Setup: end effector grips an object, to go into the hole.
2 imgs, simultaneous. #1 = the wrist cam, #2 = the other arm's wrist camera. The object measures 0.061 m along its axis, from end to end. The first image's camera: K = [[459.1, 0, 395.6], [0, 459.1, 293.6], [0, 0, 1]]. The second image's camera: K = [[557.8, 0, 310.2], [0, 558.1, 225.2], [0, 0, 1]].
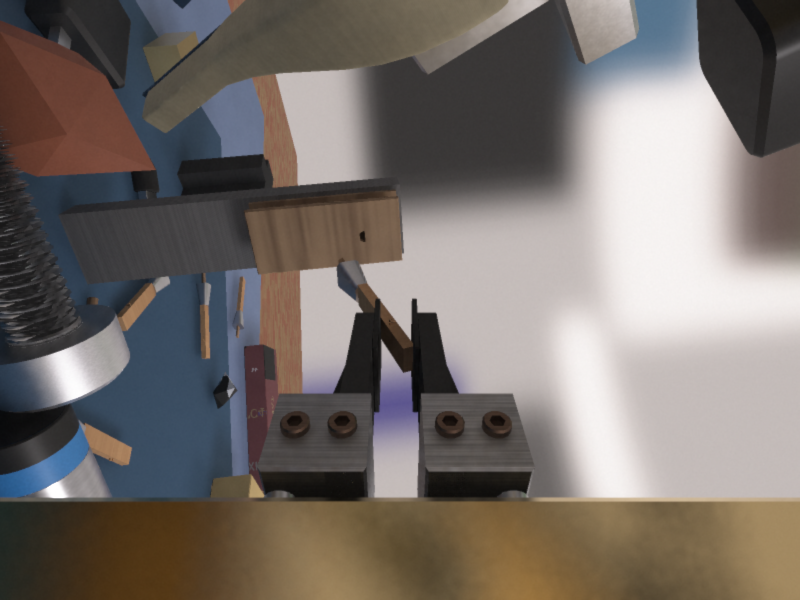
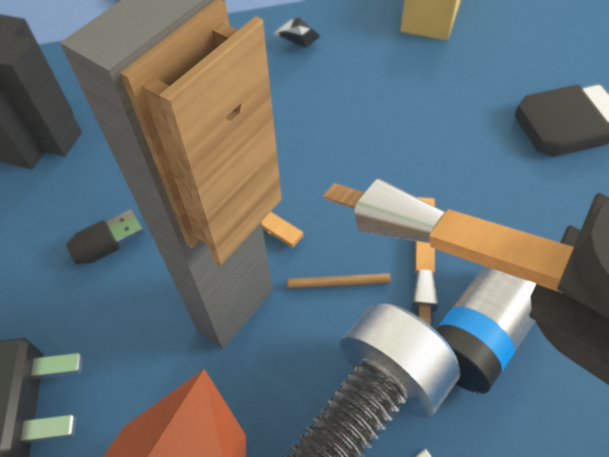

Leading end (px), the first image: x=340, y=263
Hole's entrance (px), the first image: x=362, y=236
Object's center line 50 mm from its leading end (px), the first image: x=392, y=335
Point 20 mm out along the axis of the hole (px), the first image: x=364, y=256
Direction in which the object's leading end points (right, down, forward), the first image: [-0.37, -0.44, 0.82]
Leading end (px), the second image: x=329, y=192
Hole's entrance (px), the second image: x=234, y=113
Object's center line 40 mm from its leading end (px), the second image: x=520, y=254
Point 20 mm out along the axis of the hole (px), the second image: x=311, y=156
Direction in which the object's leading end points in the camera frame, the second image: [-0.79, -0.29, 0.54]
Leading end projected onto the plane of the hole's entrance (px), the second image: x=239, y=141
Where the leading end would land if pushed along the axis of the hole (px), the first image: x=341, y=238
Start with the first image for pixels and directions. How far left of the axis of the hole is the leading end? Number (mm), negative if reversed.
8.5
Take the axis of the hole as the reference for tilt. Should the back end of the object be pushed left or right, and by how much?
Left, 16.2°
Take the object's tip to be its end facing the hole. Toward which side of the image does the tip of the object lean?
Left
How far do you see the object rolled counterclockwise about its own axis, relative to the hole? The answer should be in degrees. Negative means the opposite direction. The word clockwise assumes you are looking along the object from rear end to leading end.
-2.8
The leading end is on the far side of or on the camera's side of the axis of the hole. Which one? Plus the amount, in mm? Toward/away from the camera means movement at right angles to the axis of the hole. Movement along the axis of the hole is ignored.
Far side, 0.7 mm
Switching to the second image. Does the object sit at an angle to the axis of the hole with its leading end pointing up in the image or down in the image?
Down
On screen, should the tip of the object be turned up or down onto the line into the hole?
up
